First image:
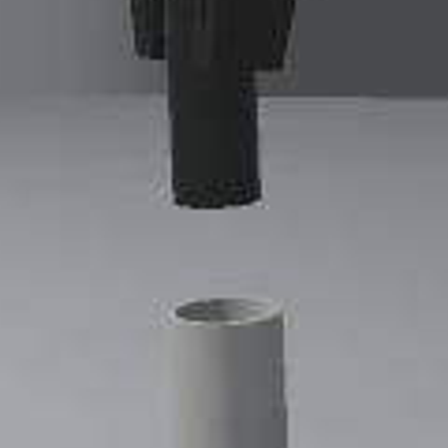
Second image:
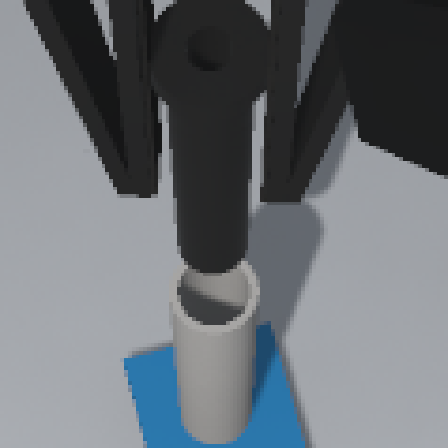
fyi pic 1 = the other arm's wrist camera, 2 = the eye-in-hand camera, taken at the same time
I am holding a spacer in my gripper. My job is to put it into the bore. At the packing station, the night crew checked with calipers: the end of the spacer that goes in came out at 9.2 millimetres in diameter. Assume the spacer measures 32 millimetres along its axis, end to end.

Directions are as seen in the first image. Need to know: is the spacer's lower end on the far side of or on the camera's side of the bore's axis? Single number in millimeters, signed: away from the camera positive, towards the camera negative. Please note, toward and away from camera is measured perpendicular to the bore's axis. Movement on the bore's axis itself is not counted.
0
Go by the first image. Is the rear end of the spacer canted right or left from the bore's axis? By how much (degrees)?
0°
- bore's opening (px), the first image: x=223, y=310
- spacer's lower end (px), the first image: x=217, y=200
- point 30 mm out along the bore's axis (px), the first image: x=209, y=27
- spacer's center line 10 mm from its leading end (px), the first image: x=213, y=105
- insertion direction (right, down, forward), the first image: [0.04, 0.97, 0.24]
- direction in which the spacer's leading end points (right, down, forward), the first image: [0.03, 0.97, 0.24]
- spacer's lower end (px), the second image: x=213, y=241
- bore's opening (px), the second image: x=214, y=291
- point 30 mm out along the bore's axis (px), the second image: x=211, y=143
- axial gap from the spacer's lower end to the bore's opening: 12 mm
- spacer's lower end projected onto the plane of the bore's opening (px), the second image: x=214, y=291
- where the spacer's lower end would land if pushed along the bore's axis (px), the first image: x=222, y=310
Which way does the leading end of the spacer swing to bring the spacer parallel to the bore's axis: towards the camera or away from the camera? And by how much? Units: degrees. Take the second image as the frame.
0°
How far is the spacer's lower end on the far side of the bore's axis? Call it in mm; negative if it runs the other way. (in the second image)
0
